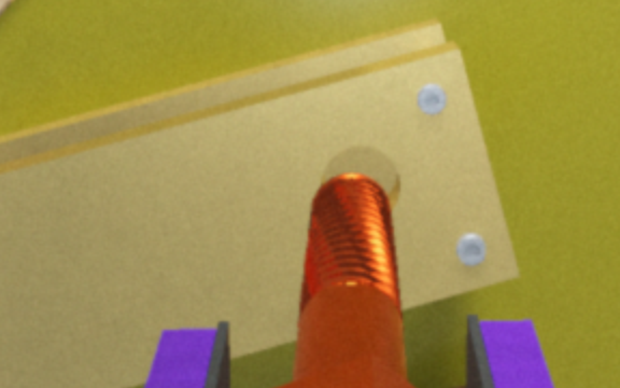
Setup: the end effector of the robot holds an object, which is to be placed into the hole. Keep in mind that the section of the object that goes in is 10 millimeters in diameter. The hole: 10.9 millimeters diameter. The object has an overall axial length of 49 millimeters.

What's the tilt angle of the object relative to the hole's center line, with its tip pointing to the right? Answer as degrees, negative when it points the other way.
-1

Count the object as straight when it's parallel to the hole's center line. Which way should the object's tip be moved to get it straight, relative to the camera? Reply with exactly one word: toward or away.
away

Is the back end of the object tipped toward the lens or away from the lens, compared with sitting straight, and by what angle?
Away from the lens, 7°

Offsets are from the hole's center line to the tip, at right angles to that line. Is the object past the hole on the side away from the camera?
No

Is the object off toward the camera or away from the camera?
toward the camera
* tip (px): [351, 211]
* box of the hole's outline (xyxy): [321, 146, 400, 226]
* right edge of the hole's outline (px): [400, 186]
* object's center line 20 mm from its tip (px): [350, 305]
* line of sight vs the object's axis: 25 degrees
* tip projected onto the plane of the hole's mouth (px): [352, 175]
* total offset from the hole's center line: 1.9 mm
